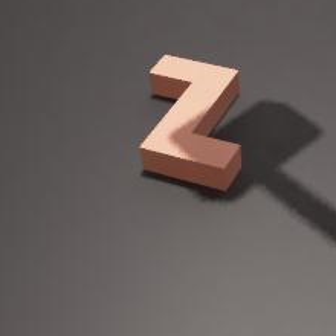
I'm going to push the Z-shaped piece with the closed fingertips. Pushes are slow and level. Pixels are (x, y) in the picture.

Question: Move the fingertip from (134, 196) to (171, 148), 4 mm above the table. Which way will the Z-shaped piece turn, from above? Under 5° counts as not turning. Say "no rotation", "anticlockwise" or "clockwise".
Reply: no rotation
